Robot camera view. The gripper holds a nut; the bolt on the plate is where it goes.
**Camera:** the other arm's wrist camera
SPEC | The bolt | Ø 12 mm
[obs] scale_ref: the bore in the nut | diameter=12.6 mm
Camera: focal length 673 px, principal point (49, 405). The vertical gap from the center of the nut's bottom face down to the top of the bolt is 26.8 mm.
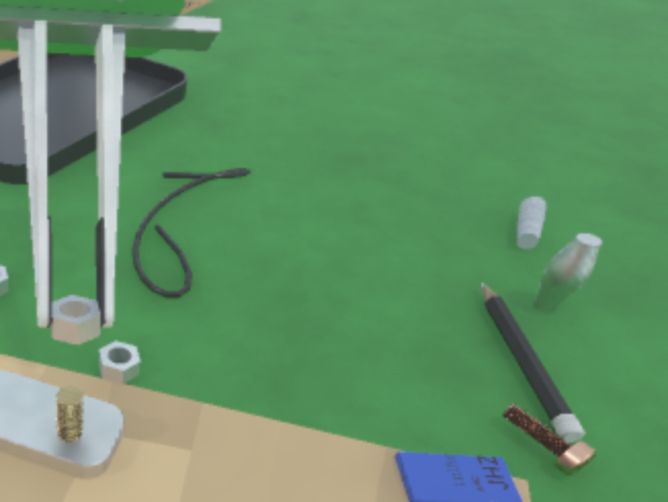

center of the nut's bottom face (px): (74, 330)
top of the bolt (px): (69, 394)
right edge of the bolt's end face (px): (83, 394)
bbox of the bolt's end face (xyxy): [56, 385, 83, 404]
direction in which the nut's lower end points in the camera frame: [0.00, 0.77, 0.63]
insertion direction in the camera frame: [0.02, 0.68, 0.74]
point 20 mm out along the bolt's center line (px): (70, 360)
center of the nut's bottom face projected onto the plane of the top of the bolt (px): (73, 376)
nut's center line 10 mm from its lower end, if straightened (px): (74, 311)

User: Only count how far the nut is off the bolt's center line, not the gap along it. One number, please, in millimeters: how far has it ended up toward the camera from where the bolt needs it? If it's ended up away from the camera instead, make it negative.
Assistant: -11.1 mm

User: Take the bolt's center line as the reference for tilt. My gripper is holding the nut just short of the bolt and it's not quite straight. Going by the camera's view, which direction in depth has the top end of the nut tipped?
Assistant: Away from the camera

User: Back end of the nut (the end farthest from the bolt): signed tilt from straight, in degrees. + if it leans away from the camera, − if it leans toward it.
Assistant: 8°
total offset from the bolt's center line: 11.2 mm
